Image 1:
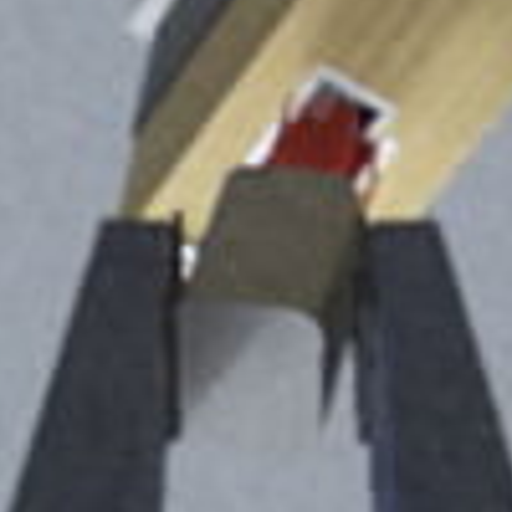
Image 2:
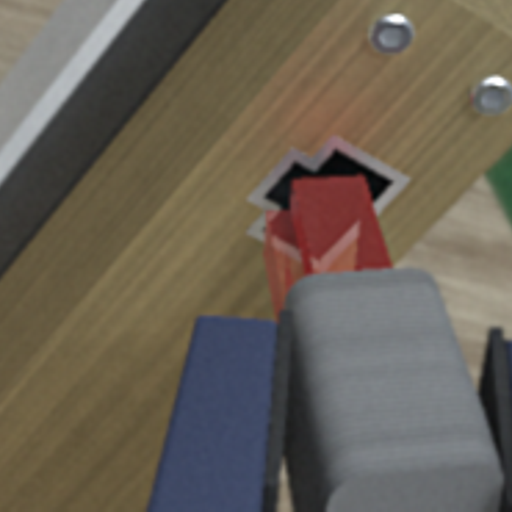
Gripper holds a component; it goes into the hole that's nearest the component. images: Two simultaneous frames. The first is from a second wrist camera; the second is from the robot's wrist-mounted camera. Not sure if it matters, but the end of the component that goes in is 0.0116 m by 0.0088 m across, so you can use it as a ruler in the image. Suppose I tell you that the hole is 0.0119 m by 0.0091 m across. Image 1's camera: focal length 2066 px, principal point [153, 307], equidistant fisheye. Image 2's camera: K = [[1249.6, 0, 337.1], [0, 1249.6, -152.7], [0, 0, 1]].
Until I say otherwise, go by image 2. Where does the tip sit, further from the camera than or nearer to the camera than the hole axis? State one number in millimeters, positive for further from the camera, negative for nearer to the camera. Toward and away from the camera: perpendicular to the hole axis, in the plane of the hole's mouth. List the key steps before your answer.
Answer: Image 2: tip at [323, 228], hole at [327, 205]
Image 1: tip at [323, 146], hole at [319, 138]
Let g be the gap along the axis, d the offset away from image 2's camera, and s the offset to the right in image 2
s ≈ -0.5 mm
In image 2 it looks 2.0 mm out along the axis: 0.66 g + 0.75 d = 2.0
In image 1 it looks 0.7 mm out along the axis: 0.52 g - 0.84 d + 0.13 s = 0.7
Solving: g = 2.4 mm, d = 0.6 mm
Answer: 0.6

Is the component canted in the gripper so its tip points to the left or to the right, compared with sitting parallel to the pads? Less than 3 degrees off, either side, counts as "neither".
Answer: left

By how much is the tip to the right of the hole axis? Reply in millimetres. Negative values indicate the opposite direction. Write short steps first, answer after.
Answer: Tip at [323, 228], hole at [327, 205]
Gap along the axis ≈ 2.4 mm
Pushed straight in, it lands at [322, 210]
Its miss has a component of 5.0 px to the left
Scale that way ≈ 10.62 px/mm
Offset = 5.0 / 10.62 = 0.5 mm
Answer: -0.5

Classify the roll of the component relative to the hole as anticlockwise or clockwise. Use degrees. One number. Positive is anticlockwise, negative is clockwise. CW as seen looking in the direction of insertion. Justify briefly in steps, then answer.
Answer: Across its tip, its midline runs from [276, 230] to [369, 225]
Matched to the hole, that would run from [284, 209] to [360, 245]
So it's rolled about 32° anticlockwise
Answer: 32

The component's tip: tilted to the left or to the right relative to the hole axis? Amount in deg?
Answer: 8 degrees left

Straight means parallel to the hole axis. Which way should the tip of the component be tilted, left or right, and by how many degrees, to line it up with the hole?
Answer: Right, 8 degrees

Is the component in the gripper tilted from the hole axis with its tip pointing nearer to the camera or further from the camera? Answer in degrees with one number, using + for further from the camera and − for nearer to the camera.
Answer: 3

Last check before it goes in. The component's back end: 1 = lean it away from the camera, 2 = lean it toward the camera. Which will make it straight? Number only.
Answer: 1

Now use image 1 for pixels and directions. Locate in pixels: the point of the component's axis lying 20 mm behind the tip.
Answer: [282, 275]

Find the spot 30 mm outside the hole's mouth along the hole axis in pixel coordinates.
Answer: [305, 324]

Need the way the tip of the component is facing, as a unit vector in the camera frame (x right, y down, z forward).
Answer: [0.24, -0.62, 0.74]

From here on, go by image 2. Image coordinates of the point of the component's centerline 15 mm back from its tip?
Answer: [354, 348]

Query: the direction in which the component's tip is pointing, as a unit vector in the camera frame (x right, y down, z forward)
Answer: [-0.18, -0.38, 0.91]

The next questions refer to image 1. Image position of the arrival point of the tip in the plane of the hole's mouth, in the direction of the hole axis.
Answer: [324, 133]

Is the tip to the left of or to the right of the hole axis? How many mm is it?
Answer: 0.4 mm right

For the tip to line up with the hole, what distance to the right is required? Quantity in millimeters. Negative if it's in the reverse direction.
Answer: -0.4

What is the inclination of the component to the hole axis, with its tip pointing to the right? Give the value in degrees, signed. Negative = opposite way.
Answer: 8
